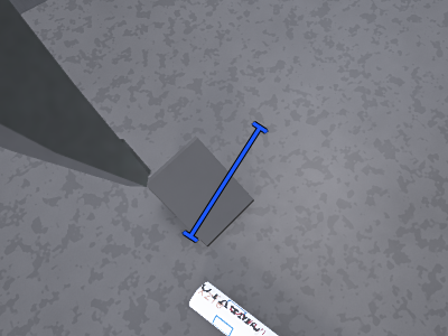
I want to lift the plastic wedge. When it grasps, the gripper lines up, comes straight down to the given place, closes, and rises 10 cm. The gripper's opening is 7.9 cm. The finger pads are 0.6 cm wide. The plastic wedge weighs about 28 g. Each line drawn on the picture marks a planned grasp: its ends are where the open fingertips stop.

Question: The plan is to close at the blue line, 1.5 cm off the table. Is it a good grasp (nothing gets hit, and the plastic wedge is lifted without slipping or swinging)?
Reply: No
